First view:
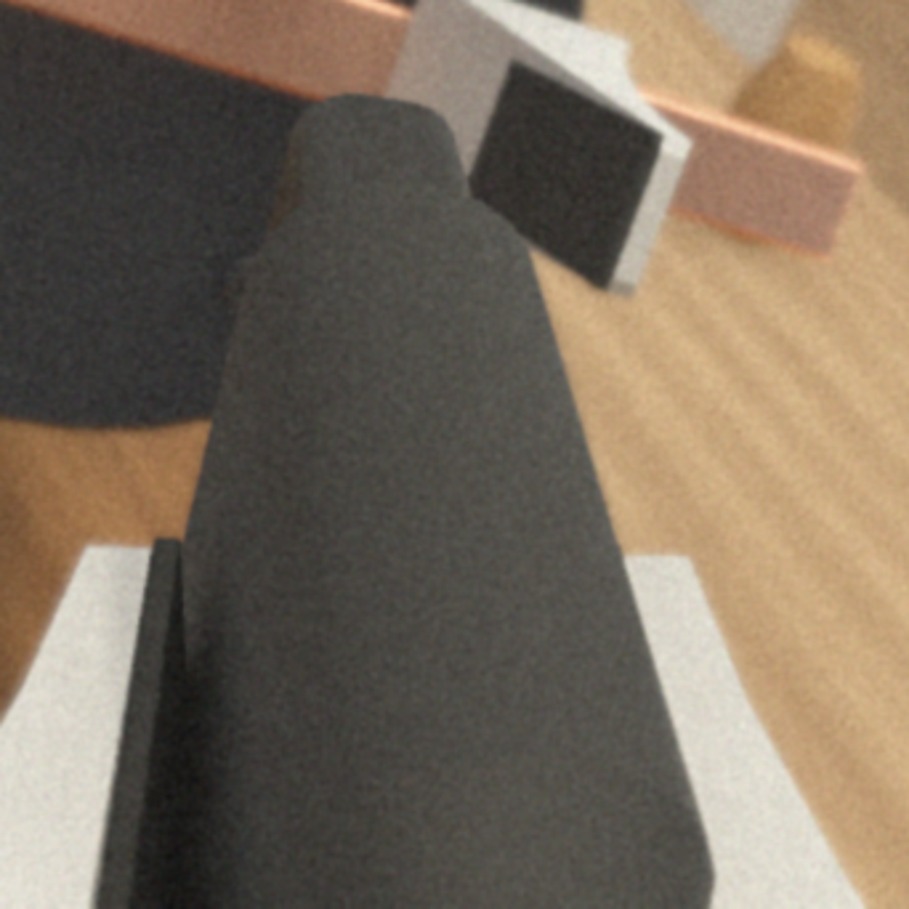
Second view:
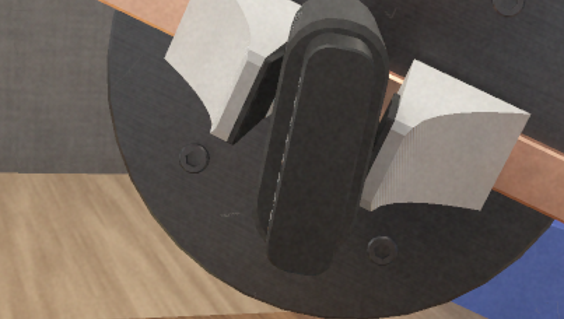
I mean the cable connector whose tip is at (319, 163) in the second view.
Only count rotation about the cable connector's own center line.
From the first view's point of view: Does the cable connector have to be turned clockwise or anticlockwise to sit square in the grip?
anticlockwise

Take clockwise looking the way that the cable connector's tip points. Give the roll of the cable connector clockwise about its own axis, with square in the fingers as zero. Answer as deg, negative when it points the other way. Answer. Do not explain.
13
